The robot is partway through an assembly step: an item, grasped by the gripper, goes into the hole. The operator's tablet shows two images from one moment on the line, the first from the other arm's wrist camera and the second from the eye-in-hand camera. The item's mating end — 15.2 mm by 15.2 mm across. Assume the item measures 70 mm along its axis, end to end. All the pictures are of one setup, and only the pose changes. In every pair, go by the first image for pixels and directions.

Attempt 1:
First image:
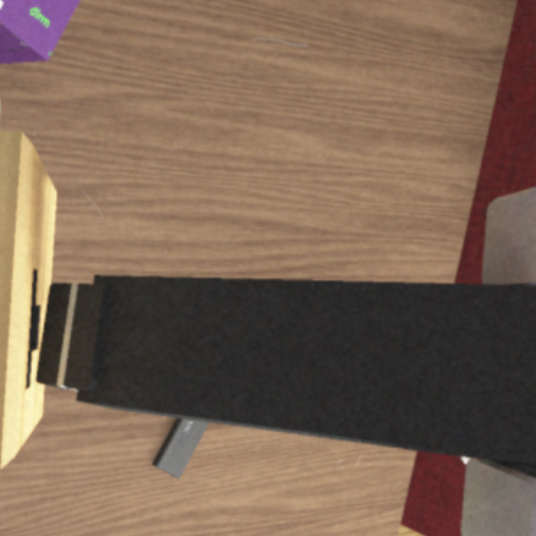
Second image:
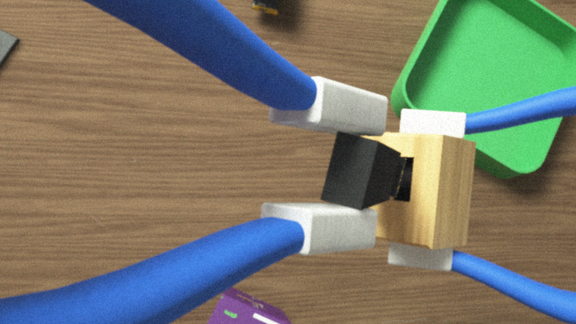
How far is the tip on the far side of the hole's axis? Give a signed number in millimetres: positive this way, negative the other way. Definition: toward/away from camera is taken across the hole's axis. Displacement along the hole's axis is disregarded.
2
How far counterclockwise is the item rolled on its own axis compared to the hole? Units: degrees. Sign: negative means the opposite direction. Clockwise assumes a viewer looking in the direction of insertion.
-9
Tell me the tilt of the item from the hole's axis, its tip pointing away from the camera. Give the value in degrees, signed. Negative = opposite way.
28
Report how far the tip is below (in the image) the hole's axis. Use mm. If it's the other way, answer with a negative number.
2
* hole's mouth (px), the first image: [34, 328]

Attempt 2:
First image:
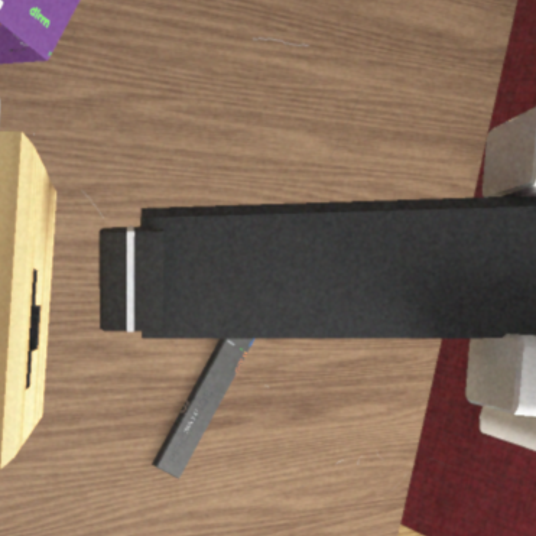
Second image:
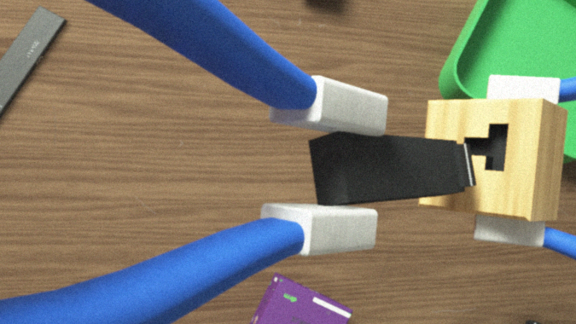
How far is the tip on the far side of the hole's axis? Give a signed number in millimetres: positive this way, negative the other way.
6
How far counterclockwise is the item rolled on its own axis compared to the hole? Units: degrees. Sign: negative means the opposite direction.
14
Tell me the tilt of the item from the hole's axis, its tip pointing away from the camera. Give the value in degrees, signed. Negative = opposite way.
0
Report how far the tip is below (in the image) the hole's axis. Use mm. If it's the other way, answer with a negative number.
-9
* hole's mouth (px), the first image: [34, 328]
